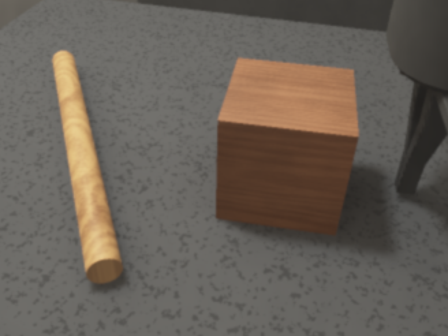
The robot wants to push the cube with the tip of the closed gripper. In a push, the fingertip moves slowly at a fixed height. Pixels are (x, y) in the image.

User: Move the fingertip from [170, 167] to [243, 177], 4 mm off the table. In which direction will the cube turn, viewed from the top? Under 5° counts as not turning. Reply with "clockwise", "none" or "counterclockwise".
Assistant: none
